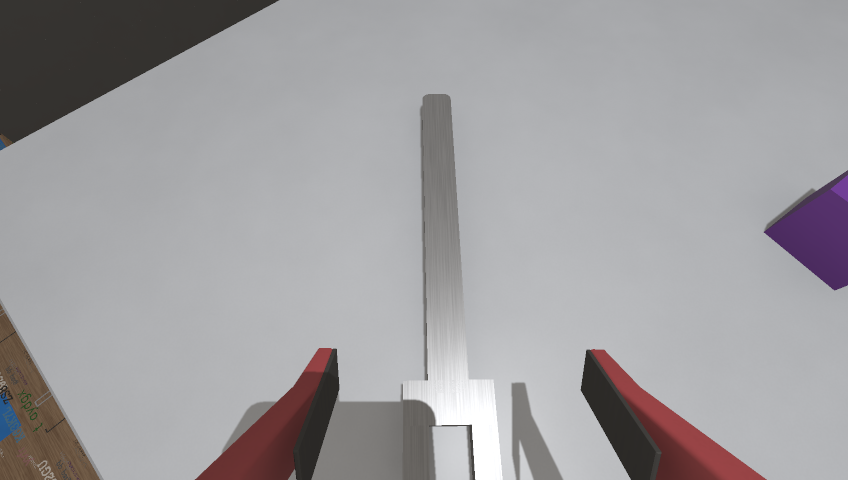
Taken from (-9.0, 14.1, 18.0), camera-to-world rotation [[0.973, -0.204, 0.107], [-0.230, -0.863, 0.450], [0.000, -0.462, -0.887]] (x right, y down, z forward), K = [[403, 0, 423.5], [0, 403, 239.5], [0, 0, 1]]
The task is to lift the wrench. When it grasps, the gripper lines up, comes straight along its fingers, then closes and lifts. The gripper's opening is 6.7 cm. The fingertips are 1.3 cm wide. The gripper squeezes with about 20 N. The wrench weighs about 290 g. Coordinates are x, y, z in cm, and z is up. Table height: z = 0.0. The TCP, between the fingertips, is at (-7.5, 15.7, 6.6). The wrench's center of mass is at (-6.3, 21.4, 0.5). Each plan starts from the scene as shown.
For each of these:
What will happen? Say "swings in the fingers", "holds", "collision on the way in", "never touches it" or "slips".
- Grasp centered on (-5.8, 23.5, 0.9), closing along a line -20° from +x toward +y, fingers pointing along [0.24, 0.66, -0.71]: holds
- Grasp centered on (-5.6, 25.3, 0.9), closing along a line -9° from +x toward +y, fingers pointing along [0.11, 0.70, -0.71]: holds
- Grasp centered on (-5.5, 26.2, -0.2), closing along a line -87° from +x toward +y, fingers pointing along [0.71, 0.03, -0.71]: collision on the way in
